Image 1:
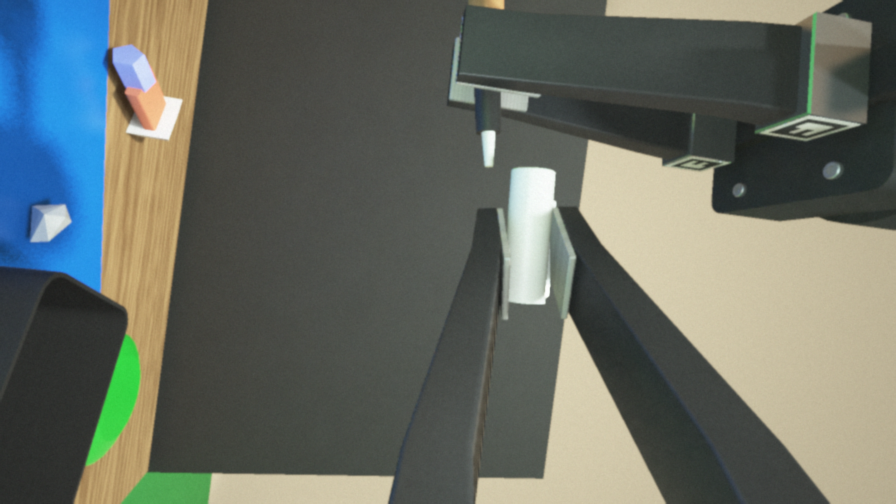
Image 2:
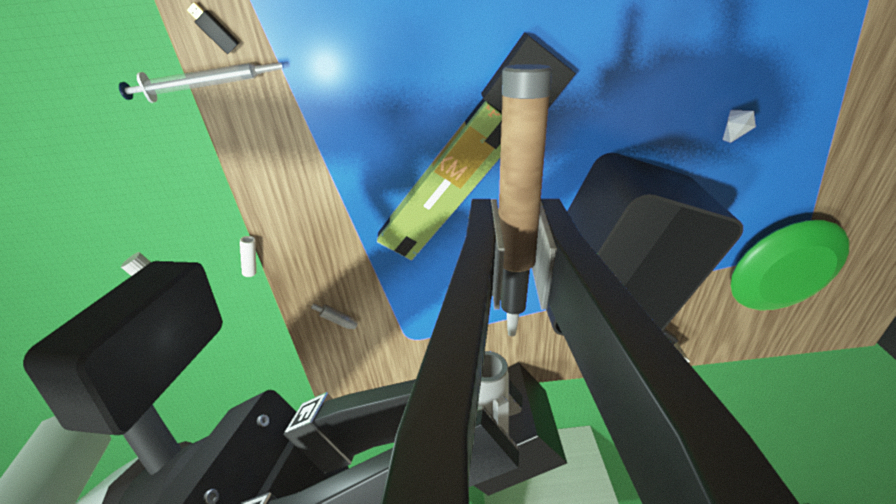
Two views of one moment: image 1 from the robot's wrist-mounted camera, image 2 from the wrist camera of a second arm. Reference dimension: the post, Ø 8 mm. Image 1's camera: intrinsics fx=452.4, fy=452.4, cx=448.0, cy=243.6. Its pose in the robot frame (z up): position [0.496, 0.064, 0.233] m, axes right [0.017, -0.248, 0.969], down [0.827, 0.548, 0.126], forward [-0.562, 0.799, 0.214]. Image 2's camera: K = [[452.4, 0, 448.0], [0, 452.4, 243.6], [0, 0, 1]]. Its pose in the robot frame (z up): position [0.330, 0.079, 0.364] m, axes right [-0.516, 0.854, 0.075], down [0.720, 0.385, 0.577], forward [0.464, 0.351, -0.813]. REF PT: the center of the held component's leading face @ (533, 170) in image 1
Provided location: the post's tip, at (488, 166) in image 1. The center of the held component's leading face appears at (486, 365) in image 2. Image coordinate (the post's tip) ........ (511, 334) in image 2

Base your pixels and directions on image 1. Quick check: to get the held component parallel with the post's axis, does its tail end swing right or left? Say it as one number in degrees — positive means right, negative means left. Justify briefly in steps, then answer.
Leading end at (533, 170)
30 mm back along its center line: (524, 279)
If it were straight, that would be at (535, 279)
The difference has a component of 10.9 px left
At about 3.68 px/mm, that's 10.9 / 3.68 = 3.0 mm
Its tail end leans asin(3.0 / 30) = 6° that way, so its leading end points right
Answer: 6

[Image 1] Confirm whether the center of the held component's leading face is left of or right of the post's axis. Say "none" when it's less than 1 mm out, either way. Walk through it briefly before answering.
Leading end at (533, 170), post at (488, 166)
Gap along the axis ≈ 2.8 mm
Pushed straight on, it lands at (533, 160)
Its miss has a component of 44.1 px right
Scale that way ≈ 3.56 px/mm
Offset = 44.1 / 3.56 = 12.4 mm
Answer: Right

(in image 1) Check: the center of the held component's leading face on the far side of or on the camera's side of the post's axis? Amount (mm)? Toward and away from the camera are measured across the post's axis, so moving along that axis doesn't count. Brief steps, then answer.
Image 1: leading end at (533, 170), post at (488, 166)
Image 2: leading end at (486, 365), post at (511, 334)
Let g be the gap along the axis, d the offset away from image 1's camera, and s the offset to the right in image 1
s ≈ 12.4 mm
In image 1 it looks 1.6 mm out along the axis: 0.98 g + 0.2 d - 0.01 s = 1.6
In image 2 it looks -6.5 mm across the axis (right is positive): 0.99 d - 0.13 s = -6.5
Solving: g = 2.8 mm, d = -4.9 mm
Answer: Camera's side, 4.9 mm

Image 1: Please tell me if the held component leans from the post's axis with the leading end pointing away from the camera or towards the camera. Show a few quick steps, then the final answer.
If it were straight, the held component would be seen about 79° from end-on
It's seen about 81° from end-on
Its tail end leans 81 - 79 = 2° away from the camera, so its leading end points towards the camera
Answer: Towards
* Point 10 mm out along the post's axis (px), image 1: (489, 200)
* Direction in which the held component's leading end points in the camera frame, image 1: [0.08, -1.00, -0.01]
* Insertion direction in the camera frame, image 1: [-0.02, -1.00, 0.03]
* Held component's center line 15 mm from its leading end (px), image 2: (488, 400)
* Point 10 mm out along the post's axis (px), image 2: (510, 359)
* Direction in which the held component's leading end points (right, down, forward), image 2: [-0.07, -0.84, -0.54]
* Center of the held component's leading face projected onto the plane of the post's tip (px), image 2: (487, 358)

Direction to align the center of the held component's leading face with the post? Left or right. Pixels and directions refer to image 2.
Right
